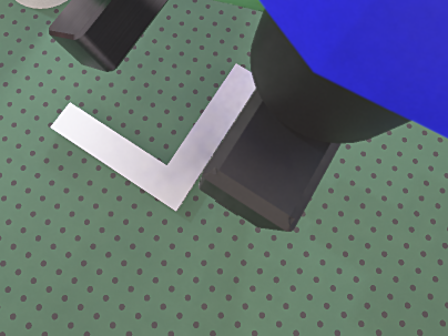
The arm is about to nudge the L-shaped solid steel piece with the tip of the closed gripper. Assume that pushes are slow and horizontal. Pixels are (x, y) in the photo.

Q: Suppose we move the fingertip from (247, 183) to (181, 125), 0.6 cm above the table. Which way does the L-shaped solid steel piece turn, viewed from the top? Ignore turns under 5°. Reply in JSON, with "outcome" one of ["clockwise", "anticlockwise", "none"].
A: {"outcome": "anticlockwise"}
